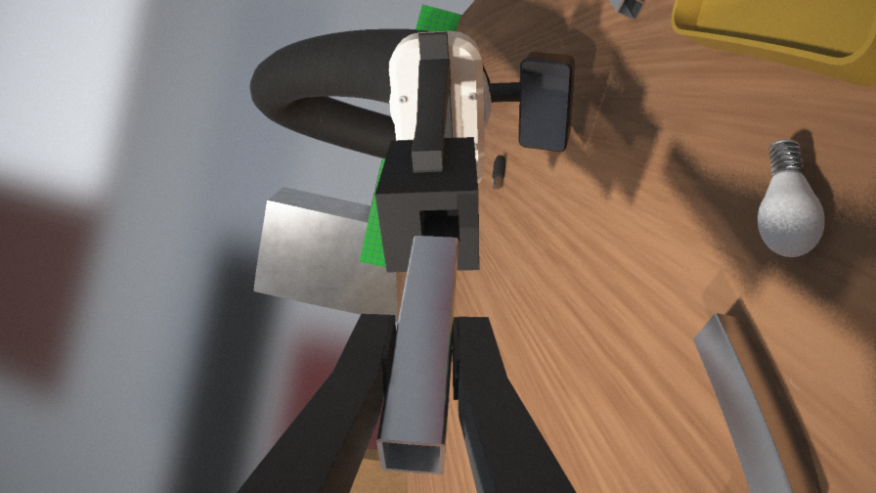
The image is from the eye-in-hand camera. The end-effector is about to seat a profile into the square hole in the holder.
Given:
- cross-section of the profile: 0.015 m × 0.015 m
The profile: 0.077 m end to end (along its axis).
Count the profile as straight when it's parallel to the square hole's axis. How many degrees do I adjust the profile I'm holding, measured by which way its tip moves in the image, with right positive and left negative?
-1.9°
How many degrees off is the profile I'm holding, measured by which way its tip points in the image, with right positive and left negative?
1.9°
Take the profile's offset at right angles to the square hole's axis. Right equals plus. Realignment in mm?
1.0 mm
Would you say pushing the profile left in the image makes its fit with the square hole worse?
Yes
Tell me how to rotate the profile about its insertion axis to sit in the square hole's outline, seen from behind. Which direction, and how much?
Counterclockwise, 4.2 degrees
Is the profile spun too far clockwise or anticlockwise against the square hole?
clockwise
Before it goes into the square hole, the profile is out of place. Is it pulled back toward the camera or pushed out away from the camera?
Pulled back
